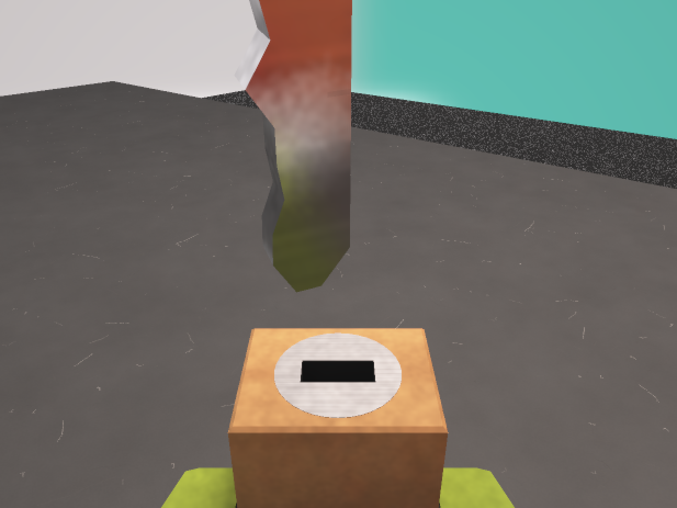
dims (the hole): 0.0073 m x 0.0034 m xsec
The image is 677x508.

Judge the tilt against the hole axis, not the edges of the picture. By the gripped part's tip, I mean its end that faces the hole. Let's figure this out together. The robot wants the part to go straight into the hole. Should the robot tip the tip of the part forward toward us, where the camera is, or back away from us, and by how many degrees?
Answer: Forward toward us, 8 degrees.
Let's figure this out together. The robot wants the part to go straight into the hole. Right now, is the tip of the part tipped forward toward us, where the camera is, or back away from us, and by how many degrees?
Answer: Back away from us, 8 degrees.
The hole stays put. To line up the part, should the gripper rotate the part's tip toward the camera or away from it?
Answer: Rotate the tip 8° toward the camera.
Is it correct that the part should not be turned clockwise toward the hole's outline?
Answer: No
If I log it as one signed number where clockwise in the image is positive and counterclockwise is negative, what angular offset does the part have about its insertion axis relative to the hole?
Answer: -22°
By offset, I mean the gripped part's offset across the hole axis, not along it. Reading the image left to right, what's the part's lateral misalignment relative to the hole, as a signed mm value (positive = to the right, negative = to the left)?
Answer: -2.9 mm
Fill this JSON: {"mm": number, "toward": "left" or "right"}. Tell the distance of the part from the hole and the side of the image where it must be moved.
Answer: {"mm": 2.9, "toward": "right"}
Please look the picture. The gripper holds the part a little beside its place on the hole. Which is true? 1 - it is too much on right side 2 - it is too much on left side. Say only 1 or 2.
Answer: 2
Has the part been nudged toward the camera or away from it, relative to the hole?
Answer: Toward it
